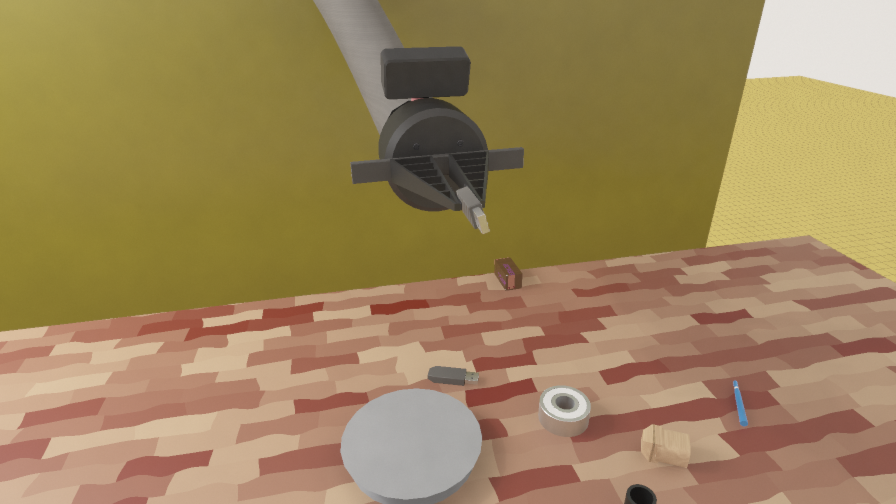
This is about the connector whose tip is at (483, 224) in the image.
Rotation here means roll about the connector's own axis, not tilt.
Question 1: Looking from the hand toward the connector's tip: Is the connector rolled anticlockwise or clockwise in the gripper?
clockwise

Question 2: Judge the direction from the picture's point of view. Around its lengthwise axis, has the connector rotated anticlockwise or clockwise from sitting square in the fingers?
anticlockwise

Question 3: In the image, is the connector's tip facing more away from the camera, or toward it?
toward
